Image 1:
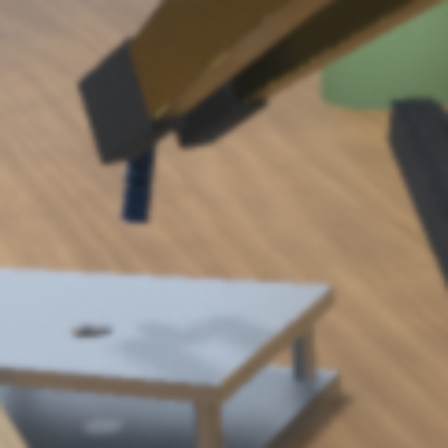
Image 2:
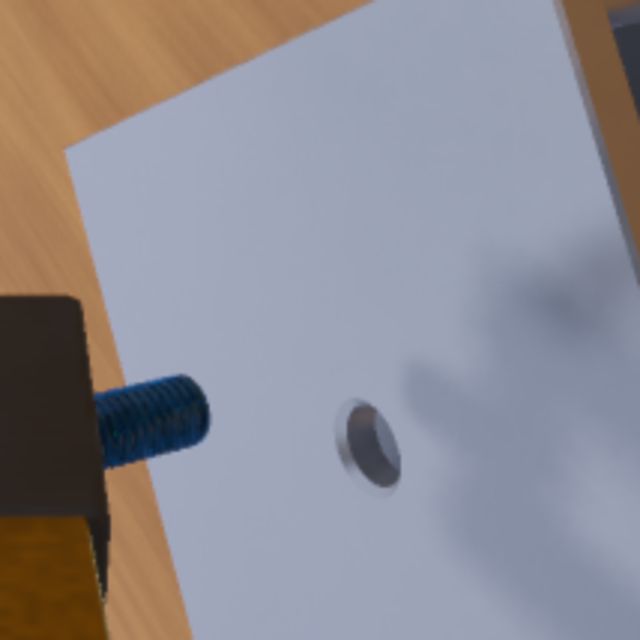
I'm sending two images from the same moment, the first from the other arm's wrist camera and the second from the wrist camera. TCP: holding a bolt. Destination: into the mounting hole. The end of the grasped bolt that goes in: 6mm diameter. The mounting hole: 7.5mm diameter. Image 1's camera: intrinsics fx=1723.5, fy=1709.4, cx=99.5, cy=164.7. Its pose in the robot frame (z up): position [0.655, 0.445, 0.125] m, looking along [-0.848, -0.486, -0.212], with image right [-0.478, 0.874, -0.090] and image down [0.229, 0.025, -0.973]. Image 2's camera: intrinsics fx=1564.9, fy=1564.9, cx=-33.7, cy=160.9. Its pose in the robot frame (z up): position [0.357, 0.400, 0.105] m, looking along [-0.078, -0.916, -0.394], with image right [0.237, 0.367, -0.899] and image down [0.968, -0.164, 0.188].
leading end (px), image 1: (134, 220)
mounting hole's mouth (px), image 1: (92, 330)
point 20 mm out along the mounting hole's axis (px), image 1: (83, 231)
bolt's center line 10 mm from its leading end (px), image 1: (139, 171)
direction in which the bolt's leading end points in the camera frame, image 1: [-0.09, 0.97, 0.24]
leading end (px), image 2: (187, 409)
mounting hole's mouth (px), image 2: (366, 448)
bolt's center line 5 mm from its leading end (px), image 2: (139, 421)
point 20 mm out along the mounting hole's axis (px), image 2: (175, 510)
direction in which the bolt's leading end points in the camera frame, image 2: [0.83, -0.10, 0.54]
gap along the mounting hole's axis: 20 mm
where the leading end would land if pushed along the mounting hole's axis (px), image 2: (388, 349)
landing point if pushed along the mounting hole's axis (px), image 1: (143, 319)

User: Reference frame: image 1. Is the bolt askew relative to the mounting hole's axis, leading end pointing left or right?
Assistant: left

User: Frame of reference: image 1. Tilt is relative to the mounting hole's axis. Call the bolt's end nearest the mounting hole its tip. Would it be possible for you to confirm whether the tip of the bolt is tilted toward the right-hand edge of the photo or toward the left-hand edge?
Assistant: It is tilted toward the left-hand edge.

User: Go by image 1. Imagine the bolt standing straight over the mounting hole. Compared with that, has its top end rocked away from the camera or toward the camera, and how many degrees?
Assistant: Toward the camera, 2 degrees.

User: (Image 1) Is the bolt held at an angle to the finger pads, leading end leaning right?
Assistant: no

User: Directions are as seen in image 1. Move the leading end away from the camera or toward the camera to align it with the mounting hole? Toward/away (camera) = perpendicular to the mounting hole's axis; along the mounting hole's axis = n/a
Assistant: toward
